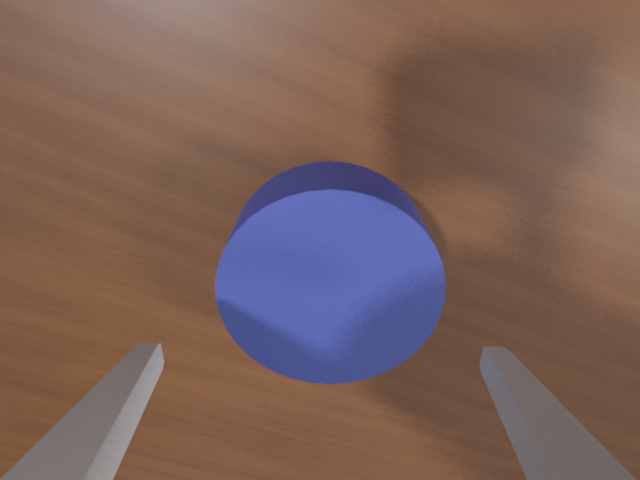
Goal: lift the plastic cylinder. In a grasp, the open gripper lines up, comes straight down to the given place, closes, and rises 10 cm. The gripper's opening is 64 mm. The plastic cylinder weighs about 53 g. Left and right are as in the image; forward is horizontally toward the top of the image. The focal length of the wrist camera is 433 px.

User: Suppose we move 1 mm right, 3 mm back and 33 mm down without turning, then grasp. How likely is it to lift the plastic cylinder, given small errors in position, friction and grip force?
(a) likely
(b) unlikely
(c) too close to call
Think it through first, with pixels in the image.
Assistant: Open fingertips: [209, 277] and [443, 280]
Their height above the table: 13 mm
Way in: clear.
The fingers overlap it by 10 mm from their tips.
Width at the pads: 56 mm
Once gripped, the pads press on it head-on.
Weight: about 53 g
Center of mass: [329, 275], 1 mm horizontally from the middle of where it's gripped
The pads can hold that.
Answer: a
